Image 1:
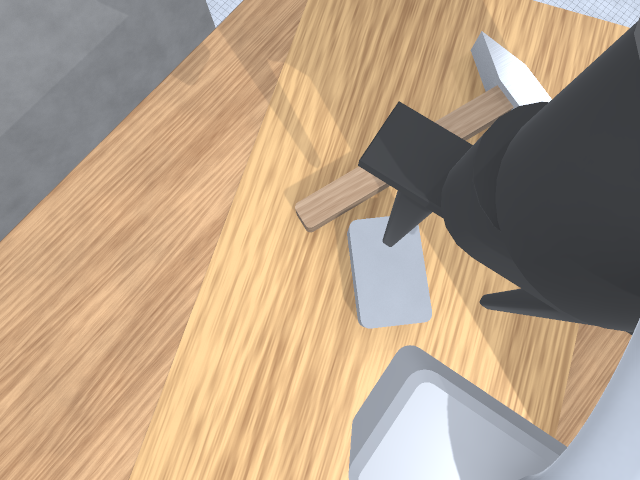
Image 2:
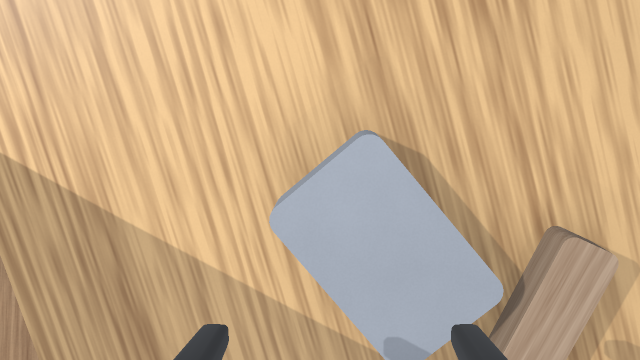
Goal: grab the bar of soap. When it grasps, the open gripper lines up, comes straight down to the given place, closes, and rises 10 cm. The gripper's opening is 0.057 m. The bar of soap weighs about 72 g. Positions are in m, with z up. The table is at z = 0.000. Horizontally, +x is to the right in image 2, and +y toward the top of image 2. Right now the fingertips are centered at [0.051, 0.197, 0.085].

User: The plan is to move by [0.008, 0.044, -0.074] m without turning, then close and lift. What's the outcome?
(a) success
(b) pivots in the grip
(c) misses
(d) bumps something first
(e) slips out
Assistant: e

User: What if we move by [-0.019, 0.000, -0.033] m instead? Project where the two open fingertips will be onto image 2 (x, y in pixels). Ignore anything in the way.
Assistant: [187, 290] and [368, 290]

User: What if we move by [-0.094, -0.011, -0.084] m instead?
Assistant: [37, 272] and [176, 272]

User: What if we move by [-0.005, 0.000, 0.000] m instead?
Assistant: [208, 334] and [430, 334]

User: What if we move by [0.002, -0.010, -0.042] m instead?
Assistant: [258, 311] and [431, 311]

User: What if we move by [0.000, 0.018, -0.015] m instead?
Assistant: [237, 252] and [442, 252]

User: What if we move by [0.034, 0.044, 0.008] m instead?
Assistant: [364, 171] and [614, 169]

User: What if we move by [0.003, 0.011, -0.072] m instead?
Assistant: [270, 228] and [422, 227]
